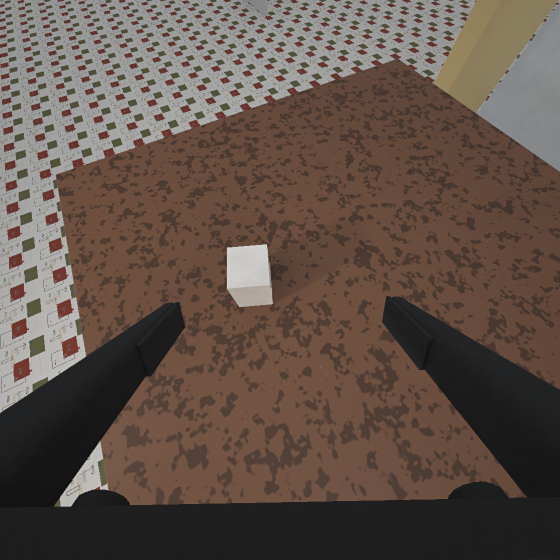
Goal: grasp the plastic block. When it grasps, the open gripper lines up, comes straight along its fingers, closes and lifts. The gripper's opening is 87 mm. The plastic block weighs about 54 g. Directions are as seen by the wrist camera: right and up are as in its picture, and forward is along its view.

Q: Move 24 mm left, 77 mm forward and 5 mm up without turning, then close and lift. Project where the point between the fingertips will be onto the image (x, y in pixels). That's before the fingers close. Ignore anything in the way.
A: (251, 290)

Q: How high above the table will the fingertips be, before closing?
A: 44 mm

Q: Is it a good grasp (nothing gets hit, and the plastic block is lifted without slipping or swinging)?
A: Yes
